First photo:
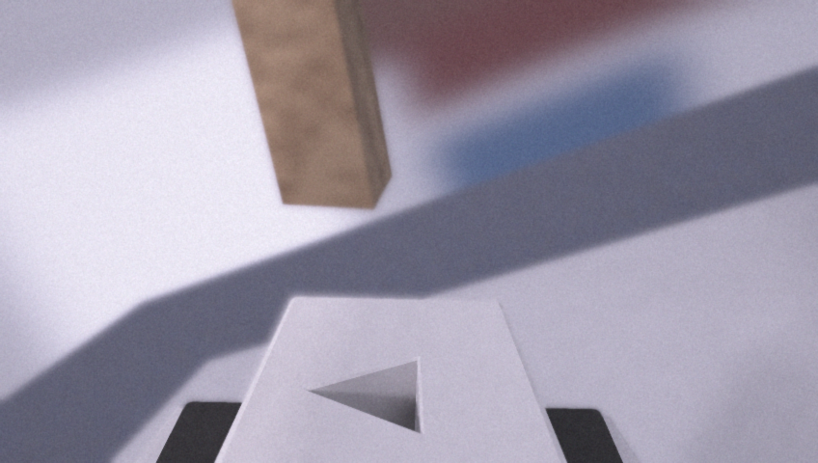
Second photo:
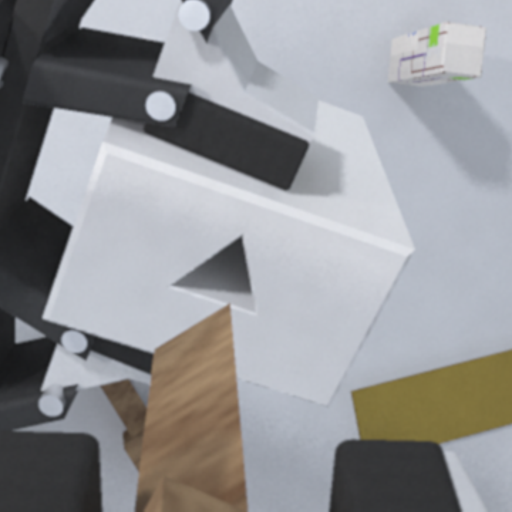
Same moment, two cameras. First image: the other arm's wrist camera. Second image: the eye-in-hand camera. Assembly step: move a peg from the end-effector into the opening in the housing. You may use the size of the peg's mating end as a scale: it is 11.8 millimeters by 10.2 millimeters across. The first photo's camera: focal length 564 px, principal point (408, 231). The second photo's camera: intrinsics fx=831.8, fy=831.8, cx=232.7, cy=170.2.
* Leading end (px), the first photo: (349, 196)
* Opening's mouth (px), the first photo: (381, 389)
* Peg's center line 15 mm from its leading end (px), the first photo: (315, 31)
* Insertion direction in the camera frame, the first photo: [-0.03, 0.96, 0.29]
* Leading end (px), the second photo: (206, 346)
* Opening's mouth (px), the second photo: (223, 279)
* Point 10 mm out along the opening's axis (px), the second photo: (222, 315)
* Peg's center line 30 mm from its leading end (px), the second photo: (208, 481)
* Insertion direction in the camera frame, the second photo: [0.00, -0.41, 0.91]
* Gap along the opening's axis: 23.1 mm
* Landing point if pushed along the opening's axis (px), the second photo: (211, 256)
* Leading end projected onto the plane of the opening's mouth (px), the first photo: (350, 406)

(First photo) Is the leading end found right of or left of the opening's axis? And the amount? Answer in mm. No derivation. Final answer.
Left, 3.4 mm

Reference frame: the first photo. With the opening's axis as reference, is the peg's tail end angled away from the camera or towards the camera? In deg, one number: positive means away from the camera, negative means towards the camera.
-1.2

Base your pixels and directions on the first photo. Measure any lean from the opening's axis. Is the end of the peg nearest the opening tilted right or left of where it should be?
right

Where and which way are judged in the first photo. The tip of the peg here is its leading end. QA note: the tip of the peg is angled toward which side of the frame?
Right

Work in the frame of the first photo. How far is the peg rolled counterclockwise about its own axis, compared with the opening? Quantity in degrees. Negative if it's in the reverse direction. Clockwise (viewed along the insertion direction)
-6.8

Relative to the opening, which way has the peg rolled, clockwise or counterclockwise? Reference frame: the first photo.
Clockwise

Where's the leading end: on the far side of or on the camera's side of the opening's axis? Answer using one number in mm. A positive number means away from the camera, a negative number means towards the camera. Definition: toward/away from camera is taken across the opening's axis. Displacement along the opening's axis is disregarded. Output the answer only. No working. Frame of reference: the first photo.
-3.0

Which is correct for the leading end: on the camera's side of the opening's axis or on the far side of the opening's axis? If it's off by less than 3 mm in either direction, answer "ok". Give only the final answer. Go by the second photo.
Camera's side
